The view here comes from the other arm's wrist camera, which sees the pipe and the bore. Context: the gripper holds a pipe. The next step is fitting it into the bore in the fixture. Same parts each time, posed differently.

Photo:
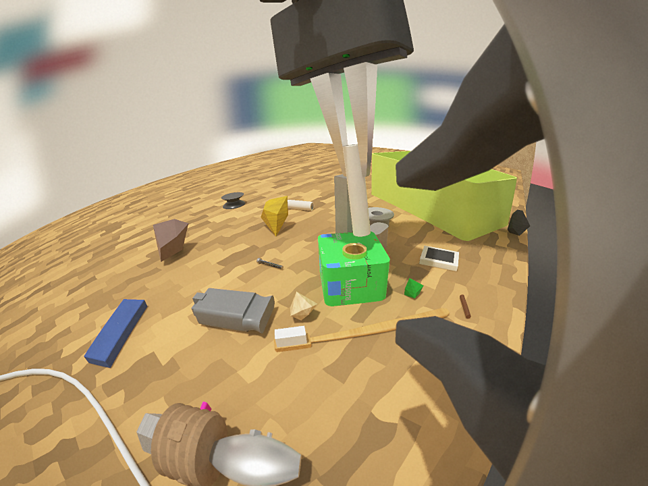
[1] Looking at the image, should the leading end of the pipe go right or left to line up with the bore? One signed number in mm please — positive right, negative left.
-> -5.6

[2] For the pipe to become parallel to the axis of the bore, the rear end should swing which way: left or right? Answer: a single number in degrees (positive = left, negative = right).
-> -6

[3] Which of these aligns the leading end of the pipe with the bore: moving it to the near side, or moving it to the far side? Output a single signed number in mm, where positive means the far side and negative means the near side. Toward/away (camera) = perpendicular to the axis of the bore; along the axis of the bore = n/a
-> -7.9
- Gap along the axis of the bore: 10.2 mm

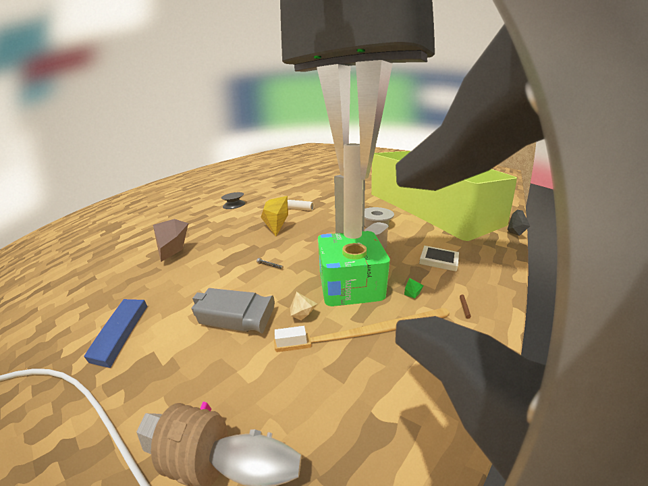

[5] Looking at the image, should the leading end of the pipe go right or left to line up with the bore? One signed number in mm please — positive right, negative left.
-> 1.6

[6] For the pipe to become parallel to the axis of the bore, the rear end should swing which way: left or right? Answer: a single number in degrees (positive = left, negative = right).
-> 1

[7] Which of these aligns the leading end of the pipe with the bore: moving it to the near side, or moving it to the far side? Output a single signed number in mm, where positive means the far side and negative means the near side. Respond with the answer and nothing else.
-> -2.7
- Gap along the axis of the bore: 11.5 mm

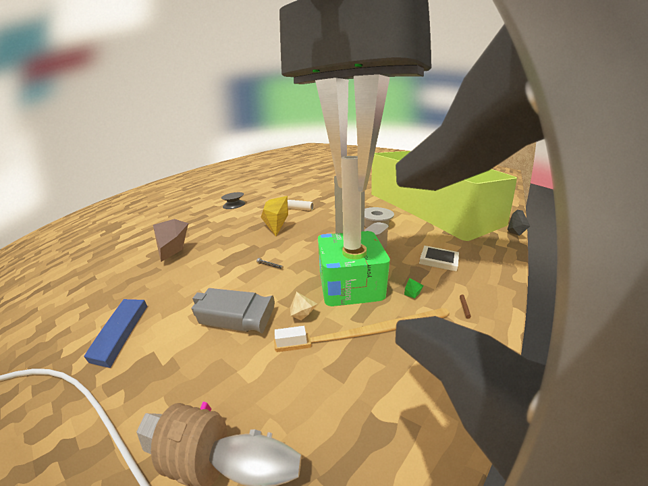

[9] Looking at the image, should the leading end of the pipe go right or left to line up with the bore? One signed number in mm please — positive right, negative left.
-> 2.0

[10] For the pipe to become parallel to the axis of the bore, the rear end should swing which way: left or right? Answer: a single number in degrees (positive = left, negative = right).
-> -1

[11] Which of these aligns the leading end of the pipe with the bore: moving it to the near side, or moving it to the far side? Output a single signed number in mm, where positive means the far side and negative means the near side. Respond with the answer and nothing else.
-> -1.9
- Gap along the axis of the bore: 1.9 mm

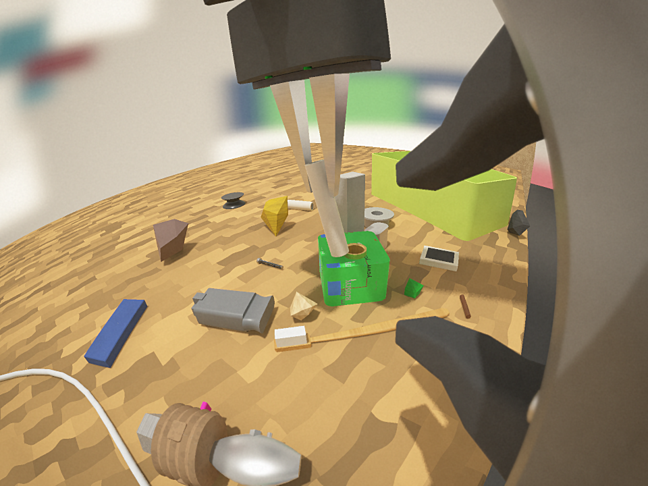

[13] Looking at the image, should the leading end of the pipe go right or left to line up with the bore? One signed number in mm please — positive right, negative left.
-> 11.6

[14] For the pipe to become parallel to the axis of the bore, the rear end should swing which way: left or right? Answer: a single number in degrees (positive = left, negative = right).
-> -14

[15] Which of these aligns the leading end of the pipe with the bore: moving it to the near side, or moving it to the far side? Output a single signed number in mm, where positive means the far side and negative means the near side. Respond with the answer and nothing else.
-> 10.5
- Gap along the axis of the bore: 2.3 mm

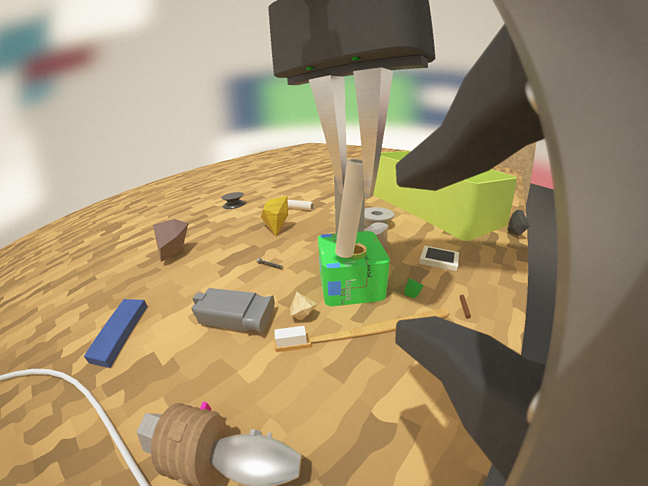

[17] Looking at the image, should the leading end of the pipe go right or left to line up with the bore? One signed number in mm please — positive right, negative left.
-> 8.1

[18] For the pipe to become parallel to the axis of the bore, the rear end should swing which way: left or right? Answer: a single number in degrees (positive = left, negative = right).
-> 8

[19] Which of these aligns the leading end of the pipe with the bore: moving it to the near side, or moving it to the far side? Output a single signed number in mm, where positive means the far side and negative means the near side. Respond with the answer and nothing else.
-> 11.4
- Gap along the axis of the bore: 2.8 mm

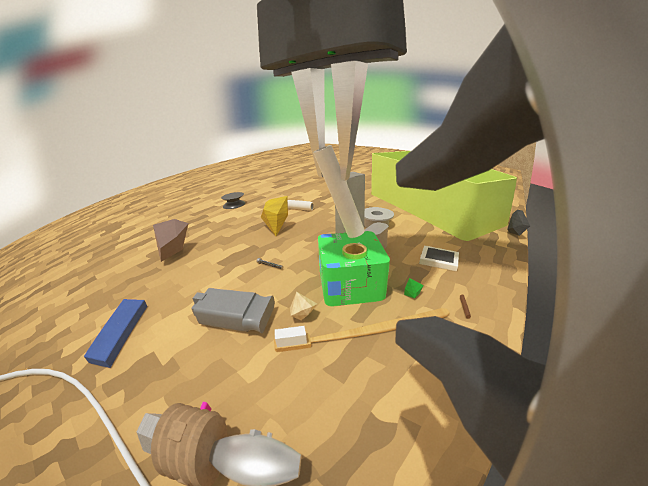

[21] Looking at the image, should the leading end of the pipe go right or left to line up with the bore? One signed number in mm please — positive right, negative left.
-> -1.1

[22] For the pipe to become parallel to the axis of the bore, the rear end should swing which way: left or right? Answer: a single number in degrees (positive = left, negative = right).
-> -20

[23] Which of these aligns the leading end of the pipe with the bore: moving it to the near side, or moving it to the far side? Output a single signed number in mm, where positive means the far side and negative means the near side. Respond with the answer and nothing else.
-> -2.2
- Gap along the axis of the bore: 13.0 mm

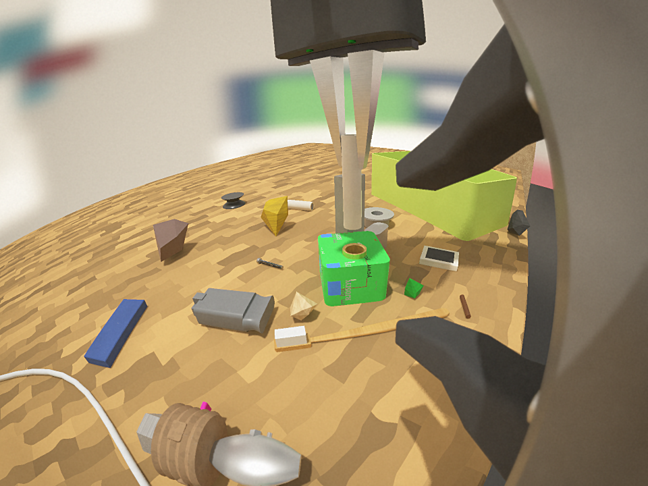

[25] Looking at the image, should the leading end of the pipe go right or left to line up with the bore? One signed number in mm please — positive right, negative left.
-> 1.8

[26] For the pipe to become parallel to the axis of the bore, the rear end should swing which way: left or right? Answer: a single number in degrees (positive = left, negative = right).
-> -1

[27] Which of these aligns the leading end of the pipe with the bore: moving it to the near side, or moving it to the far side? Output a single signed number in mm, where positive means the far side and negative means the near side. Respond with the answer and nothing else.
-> -3.8
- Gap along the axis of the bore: 18.1 mm

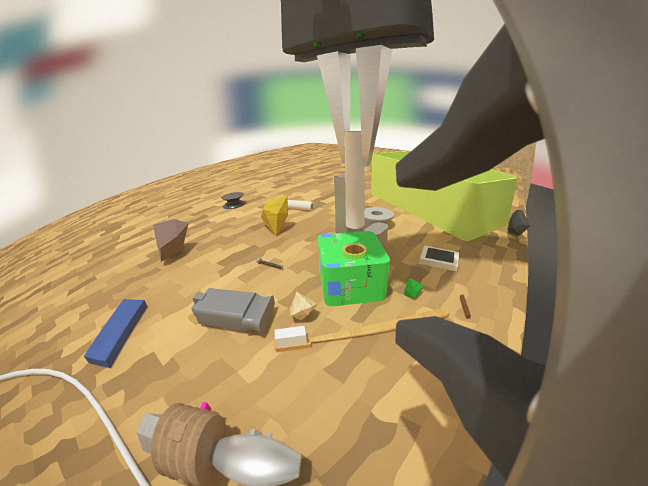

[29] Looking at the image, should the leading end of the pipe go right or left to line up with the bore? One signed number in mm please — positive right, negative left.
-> 0.0

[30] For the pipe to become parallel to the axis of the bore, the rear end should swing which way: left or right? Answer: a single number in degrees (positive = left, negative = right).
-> 0

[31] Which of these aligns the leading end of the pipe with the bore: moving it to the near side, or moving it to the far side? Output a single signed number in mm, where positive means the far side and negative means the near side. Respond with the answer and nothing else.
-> 0.0
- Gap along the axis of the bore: 21.0 mm
